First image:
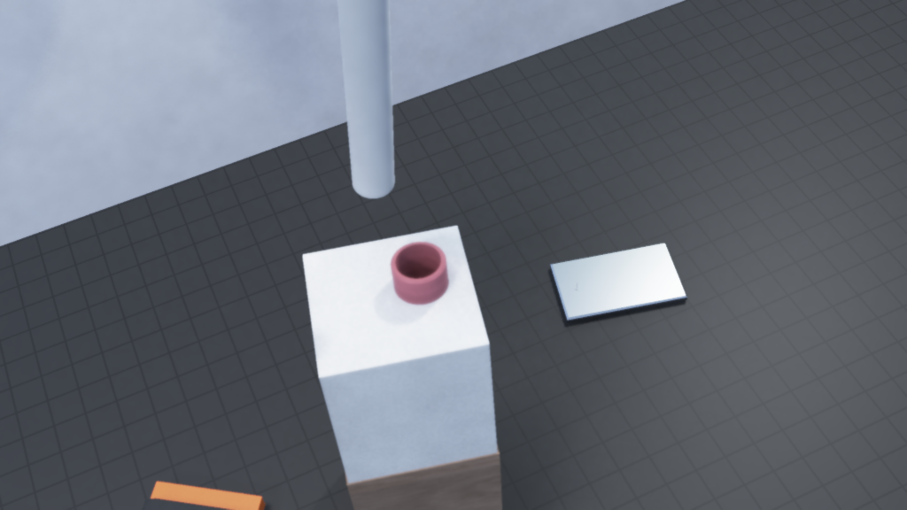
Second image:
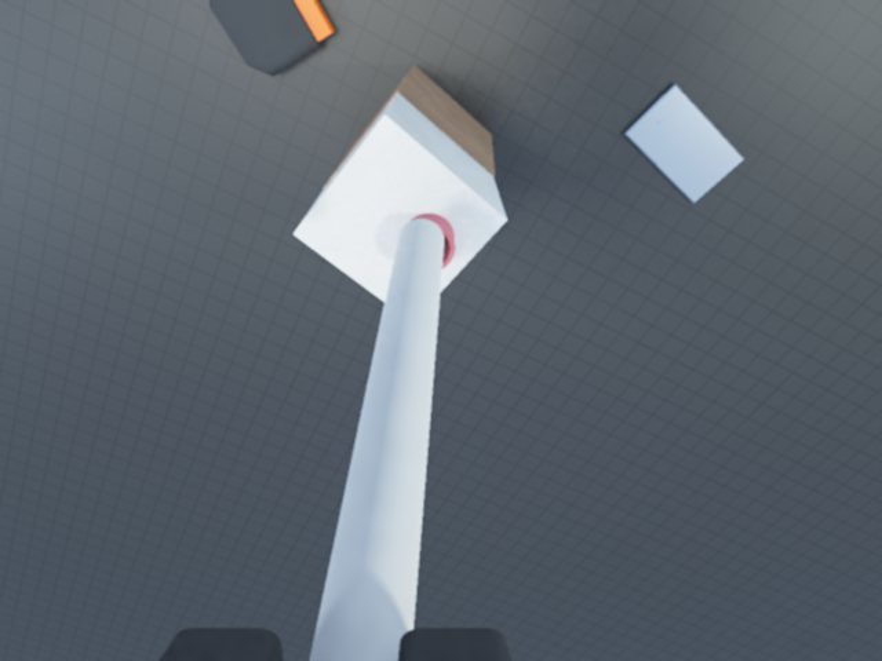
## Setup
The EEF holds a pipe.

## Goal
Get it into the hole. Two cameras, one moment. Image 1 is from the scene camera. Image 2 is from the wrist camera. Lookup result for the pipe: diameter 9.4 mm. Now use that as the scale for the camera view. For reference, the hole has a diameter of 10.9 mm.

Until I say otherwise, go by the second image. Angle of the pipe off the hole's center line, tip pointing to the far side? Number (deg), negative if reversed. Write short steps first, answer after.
Tip at (421, 239)
50 mm back along its center line: (397, 406)
If it were straight, that would be at (410, 361)
The difference has a component of 48.9 px to the far side
At about 6.18 px/mm, that's 48.9 / 6.18 = 7.9 mm
Its back end leans asin(7.9 / 50) = 9° that way, so its tip points to the near side
Final answer: -9
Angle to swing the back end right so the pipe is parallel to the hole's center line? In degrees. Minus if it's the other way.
+2
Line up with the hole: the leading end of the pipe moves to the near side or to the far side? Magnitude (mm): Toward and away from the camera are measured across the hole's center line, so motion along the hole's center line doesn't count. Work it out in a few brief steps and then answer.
The second image: tip at (421, 239), hole at (428, 248)
The first image: tip at (373, 181), hole at (418, 261)
Let g be the gap along the axis, d the offset away from the second image's camera, and s the offset to the right in the second image
s ≈ -1.7 mm
In the second image it looks -1.8 mm out along the axis: 0.34 g + 0.94 d + 0.02 s = -1.8
In the first image it looks 19.0 mm out along the axis: 0.66 g - 0.58 d + 0.47 s = 19.0
Solving: g = 21.5 mm, d = -9.7 mm
Final answer: 9.7 mm to the far side
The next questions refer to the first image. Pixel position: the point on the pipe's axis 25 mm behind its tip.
(369, 106)
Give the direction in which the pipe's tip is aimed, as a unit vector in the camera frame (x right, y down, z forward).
[-0.03, 0.56, 0.83]
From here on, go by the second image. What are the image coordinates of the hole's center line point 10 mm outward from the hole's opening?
(427, 263)
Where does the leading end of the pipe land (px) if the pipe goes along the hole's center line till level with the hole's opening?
(423, 210)
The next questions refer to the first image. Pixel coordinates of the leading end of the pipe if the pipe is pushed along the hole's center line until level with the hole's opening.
(384, 246)
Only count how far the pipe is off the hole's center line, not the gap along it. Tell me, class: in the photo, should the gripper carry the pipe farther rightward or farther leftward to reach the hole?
It should carry it farther rightward.
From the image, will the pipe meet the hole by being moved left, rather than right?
No
